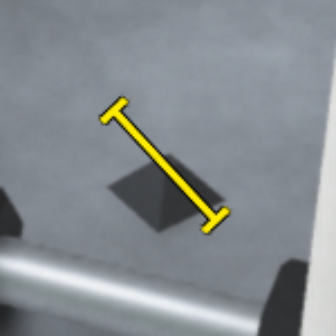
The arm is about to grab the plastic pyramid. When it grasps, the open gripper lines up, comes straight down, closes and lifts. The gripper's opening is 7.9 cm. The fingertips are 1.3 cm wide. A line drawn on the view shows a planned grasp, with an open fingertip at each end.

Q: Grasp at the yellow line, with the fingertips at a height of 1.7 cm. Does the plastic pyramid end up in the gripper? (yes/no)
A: no
